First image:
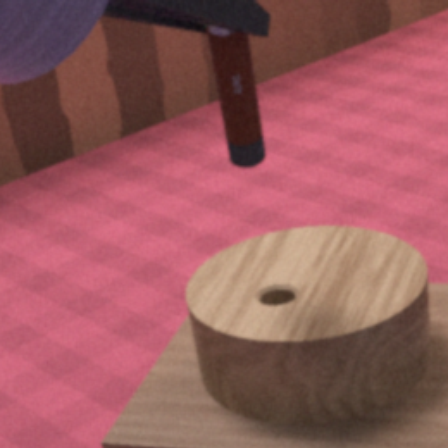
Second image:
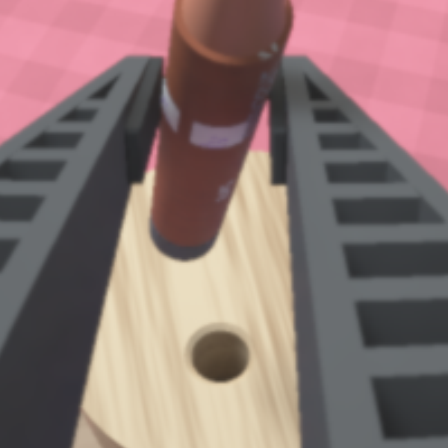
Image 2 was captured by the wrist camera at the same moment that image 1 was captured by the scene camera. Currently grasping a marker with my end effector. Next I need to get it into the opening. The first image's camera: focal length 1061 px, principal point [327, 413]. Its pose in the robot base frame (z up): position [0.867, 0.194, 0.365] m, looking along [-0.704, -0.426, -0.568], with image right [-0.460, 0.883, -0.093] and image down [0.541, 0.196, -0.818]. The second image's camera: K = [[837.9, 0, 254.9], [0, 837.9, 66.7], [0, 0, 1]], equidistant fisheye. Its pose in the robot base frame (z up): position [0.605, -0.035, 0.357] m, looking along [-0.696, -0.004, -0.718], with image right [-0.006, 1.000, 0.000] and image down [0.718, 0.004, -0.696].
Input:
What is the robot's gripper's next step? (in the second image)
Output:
Swing the marker's tail end 6.7° left and 15.6° away from the camera, pivoting on its lower end. Shift the marker 6 mm right and 2 mm towards the camera. Then push it straight in.
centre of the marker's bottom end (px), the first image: [247, 158]
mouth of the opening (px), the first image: [277, 294]
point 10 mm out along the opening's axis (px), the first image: [274, 275]
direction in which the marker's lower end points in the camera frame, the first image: [0.07, 0.62, 0.78]
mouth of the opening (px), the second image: [220, 353]
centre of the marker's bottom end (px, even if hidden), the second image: [183, 229]
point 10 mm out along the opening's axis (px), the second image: [218, 339]
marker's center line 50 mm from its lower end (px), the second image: [204, 138]
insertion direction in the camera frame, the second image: [0.00, 0.70, 0.72]
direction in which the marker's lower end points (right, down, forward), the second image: [-0.15, 0.49, 0.86]
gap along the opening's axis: 65 mm
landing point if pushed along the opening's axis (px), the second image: [199, 350]
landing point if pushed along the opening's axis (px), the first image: [266, 291]
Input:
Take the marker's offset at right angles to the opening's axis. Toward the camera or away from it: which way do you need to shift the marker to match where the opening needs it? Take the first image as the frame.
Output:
Toward
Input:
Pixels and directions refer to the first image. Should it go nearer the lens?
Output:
Yes
